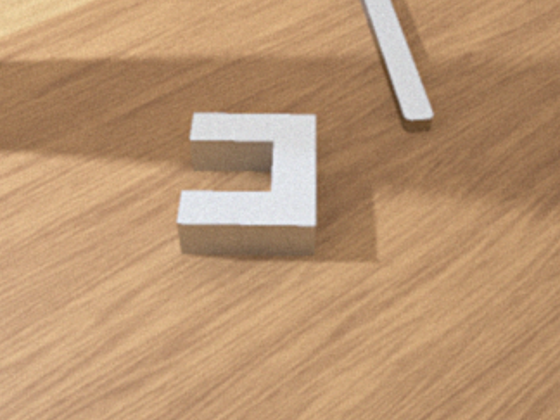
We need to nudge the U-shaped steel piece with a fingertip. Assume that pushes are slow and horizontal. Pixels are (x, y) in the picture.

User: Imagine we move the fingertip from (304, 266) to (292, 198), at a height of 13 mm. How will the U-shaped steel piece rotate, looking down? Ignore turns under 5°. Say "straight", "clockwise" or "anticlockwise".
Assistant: anticlockwise
